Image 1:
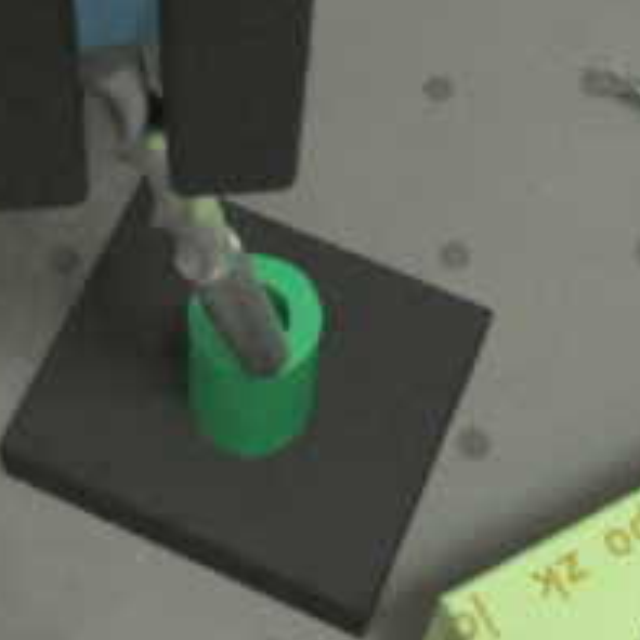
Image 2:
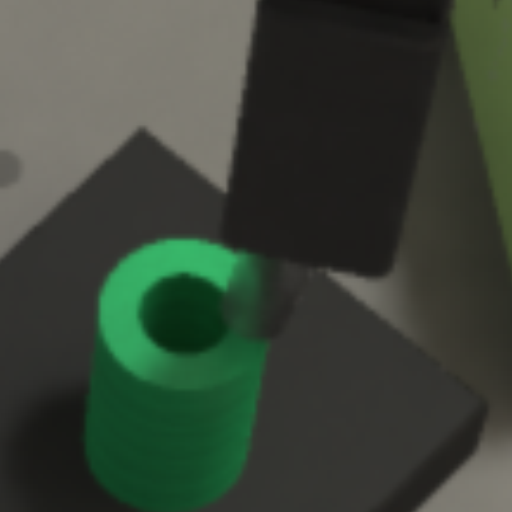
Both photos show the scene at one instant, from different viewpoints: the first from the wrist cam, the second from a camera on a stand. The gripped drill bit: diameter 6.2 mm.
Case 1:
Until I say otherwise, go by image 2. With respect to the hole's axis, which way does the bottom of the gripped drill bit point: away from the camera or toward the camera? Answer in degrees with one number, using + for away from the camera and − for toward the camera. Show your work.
If it were straight, the gripped drill bit would be seen about 28° from end-on
It's seen about 17° from end-on
Its upper end leans 28 - 17 = 11° toward the camera, so its bottom points away from the camera
So: 11
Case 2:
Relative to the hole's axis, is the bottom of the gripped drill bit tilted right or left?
left
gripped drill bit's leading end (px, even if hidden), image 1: [263, 352]
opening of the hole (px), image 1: [255, 315]
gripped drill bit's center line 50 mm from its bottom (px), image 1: [167, 180]
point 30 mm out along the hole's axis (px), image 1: [262, 192]
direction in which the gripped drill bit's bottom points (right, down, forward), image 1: [0.21, 0.45, 0.87]
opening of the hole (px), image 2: [185, 314]
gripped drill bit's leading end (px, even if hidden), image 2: [256, 308]
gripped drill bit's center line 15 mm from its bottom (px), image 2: [276, 261]
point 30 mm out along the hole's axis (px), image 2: [210, 145]
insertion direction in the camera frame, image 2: [0.05, 0.42, 0.91]
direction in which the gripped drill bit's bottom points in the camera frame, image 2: [0.03, 0.22, 0.98]
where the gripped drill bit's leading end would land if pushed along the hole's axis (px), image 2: [253, 326]
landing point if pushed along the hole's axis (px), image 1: [262, 364]
